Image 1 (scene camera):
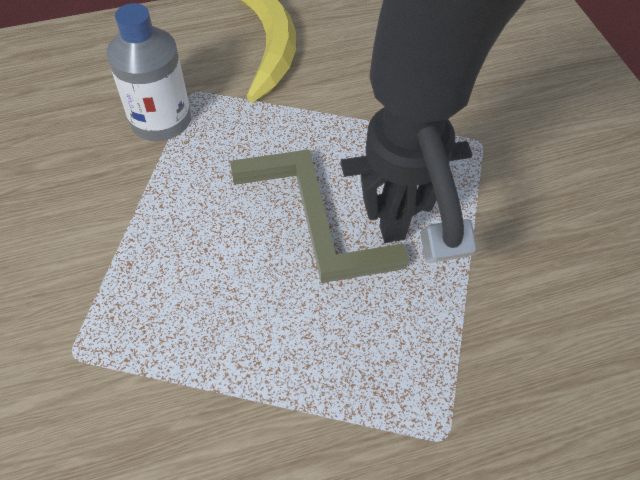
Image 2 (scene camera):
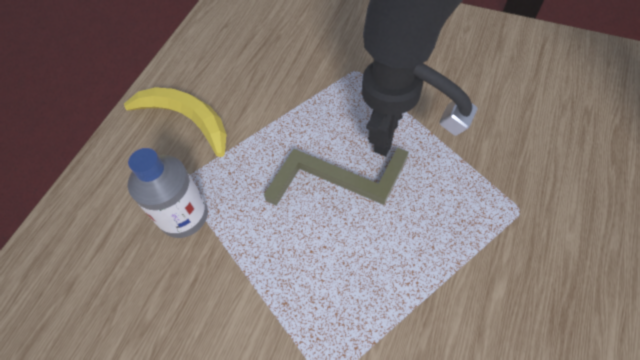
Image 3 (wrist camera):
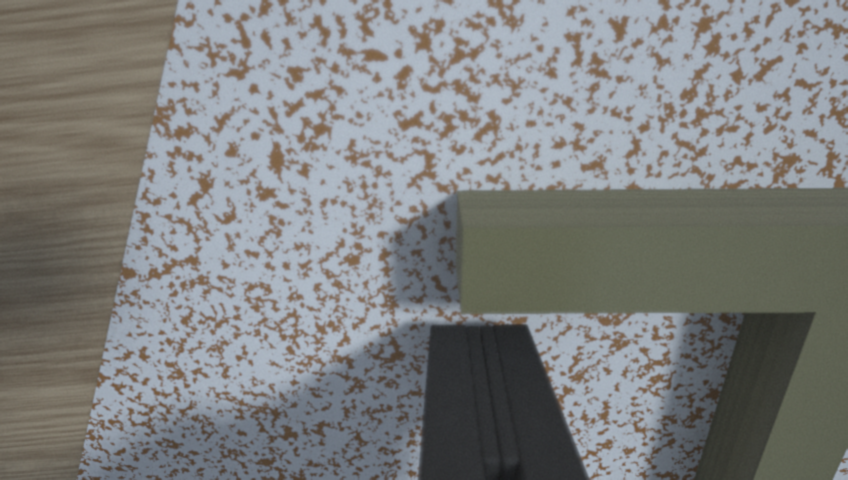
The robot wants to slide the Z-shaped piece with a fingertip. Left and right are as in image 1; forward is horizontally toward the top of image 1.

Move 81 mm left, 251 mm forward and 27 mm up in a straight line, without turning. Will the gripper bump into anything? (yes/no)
no
